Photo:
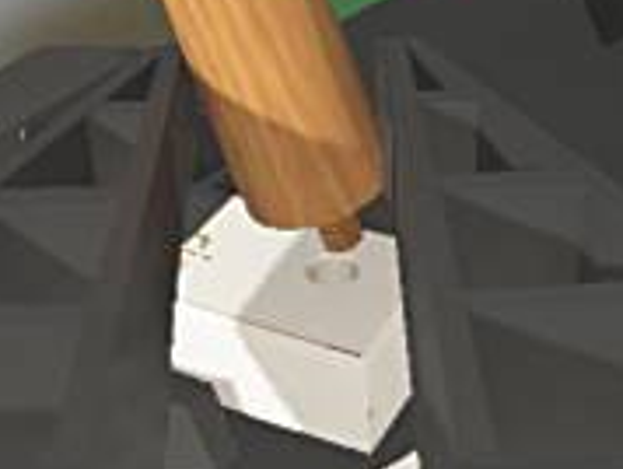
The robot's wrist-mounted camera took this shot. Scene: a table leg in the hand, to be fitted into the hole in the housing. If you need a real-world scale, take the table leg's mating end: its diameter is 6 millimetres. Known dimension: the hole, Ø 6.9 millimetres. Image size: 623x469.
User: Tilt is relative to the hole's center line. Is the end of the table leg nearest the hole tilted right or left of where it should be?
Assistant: right

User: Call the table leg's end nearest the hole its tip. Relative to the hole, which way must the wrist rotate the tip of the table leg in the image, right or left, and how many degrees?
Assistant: Left, 16 degrees

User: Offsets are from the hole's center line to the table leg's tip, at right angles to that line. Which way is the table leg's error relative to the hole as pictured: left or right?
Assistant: Right

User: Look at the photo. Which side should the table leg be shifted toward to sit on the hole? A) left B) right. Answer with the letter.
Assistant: A

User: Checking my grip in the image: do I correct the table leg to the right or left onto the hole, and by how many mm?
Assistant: Left, 2 mm

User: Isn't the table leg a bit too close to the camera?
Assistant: No

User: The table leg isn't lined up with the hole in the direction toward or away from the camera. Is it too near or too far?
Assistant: Too far

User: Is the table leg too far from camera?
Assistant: Yes
